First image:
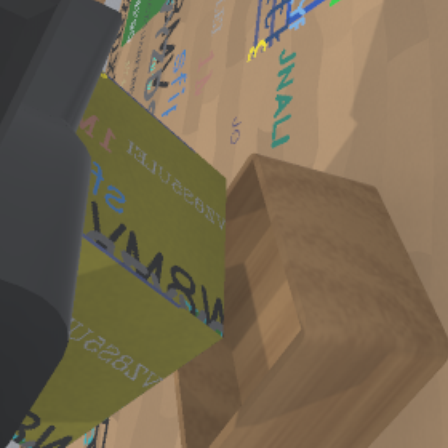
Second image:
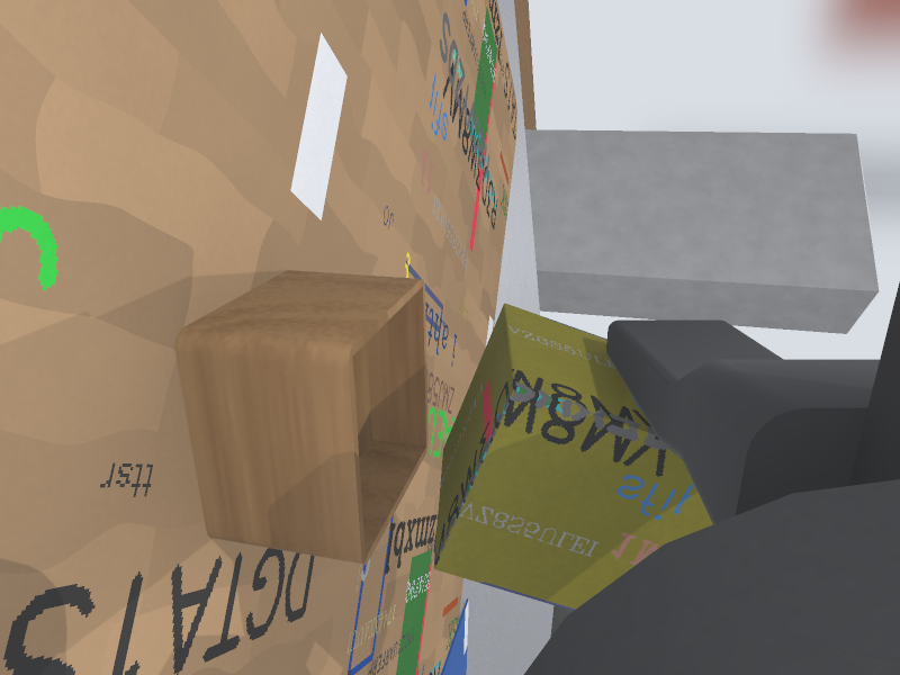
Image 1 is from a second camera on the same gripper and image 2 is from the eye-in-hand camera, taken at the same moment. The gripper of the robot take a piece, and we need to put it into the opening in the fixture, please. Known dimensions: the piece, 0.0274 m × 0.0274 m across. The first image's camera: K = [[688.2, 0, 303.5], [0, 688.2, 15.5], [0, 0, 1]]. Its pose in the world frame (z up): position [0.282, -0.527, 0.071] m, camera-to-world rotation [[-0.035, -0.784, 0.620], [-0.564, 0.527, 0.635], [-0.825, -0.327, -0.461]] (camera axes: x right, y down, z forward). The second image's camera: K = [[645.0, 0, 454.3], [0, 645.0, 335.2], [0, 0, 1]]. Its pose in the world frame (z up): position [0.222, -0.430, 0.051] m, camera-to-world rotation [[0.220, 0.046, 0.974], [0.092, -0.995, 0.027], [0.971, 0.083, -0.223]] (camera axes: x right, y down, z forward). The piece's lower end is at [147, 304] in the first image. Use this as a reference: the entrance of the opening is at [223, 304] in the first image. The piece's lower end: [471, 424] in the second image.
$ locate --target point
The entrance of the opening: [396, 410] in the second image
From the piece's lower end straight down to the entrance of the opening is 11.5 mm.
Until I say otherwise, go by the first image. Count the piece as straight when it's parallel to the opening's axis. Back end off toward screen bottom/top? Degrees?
Toward screen top, 22°
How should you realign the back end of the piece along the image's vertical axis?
Tilt it down
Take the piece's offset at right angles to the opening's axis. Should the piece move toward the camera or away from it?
away
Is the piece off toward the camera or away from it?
toward
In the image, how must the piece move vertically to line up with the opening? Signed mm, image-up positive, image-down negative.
+1.5 mm
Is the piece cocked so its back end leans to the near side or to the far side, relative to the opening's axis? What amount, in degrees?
near side, 8 degrees
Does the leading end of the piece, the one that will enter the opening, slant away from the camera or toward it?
away
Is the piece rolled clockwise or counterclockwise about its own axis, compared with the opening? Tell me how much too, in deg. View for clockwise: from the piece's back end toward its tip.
clockwise, 1 degree
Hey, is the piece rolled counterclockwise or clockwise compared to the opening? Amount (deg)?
clockwise, 1 degree
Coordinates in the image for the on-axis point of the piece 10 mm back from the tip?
[89, 262]
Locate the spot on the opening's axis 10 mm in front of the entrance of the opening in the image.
[157, 294]
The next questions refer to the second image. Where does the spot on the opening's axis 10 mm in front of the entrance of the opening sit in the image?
[464, 417]
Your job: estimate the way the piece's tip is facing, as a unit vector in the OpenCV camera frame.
[-0.94, -0.32, -0.11]
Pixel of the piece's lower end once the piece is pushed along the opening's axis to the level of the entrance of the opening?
[392, 415]
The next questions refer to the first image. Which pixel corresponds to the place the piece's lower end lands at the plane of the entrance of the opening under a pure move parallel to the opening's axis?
[224, 316]
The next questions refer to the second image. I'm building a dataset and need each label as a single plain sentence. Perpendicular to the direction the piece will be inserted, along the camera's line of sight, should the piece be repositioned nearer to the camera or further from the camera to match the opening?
It should be repositioned further from the camera.
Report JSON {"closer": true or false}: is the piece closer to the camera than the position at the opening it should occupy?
{"closer": true}
